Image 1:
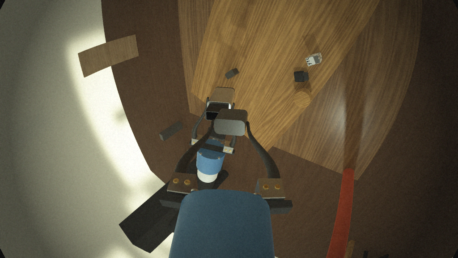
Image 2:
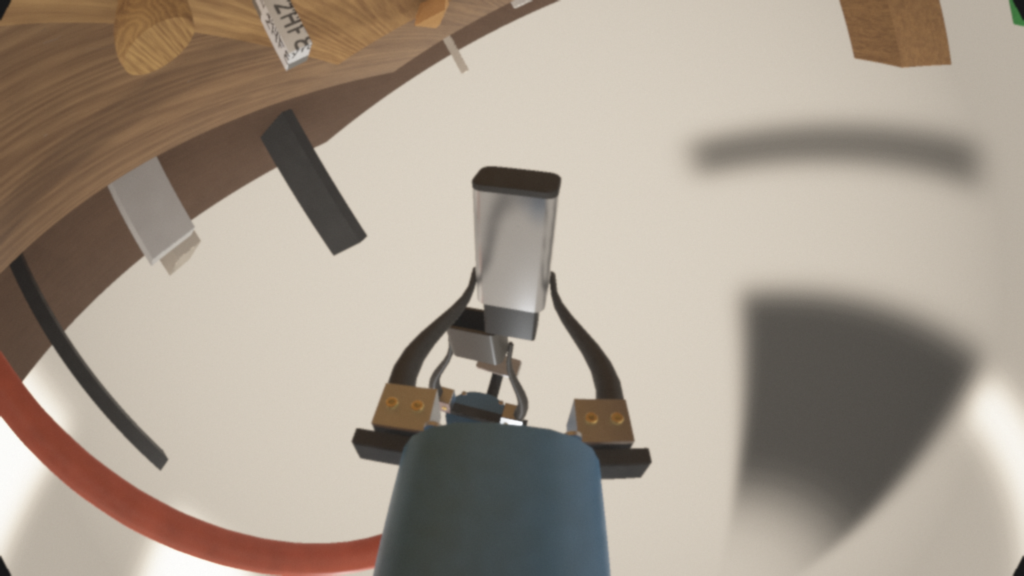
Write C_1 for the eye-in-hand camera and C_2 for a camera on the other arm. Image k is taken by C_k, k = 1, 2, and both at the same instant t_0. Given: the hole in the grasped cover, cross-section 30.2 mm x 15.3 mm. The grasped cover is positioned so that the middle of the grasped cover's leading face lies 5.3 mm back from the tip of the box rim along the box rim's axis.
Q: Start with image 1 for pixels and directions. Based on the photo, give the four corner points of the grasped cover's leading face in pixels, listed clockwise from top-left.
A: [219, 108], [247, 109], [247, 124], [220, 122]
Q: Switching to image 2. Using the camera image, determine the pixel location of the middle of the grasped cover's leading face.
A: [474, 319]
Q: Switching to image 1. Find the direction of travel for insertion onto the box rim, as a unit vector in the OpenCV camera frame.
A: [0.11, -0.55, 0.83]
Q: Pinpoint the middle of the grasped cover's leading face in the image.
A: [233, 116]
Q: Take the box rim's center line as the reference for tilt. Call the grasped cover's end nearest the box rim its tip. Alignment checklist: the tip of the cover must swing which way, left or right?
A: left
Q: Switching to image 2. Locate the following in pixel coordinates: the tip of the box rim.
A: [511, 328]
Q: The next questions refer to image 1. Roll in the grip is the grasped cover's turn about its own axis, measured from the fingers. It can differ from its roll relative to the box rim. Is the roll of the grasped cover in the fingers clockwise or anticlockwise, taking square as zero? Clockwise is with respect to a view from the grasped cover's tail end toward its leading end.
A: anticlockwise
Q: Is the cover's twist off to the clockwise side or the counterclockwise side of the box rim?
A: counterclockwise
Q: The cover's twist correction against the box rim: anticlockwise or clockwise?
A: The twist correction is clockwise.
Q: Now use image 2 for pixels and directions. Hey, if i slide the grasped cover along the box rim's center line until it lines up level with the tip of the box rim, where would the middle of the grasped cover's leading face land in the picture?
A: [474, 313]
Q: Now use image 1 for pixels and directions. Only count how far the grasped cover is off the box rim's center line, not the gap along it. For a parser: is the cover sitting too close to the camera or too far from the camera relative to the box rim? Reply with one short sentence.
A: It is too close to the camera.
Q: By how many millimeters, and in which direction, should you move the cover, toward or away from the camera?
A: 10.5 mm away from the camera
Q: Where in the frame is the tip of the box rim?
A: [215, 116]
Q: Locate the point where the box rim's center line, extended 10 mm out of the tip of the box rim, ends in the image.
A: [214, 120]
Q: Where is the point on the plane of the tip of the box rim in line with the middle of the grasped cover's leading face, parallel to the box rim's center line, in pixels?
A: [234, 114]
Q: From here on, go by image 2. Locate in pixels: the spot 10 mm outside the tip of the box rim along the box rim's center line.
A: [511, 339]
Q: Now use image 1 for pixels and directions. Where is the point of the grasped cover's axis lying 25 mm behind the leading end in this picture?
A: [229, 126]
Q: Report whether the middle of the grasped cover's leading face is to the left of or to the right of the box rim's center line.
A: right
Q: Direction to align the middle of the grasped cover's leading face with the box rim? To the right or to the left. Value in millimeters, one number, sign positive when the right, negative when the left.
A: -21.7
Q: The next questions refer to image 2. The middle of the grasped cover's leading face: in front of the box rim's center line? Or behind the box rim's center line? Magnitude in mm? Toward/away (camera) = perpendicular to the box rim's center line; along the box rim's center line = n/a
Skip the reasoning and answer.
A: behind, 11.7 mm
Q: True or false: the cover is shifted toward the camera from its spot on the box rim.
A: False
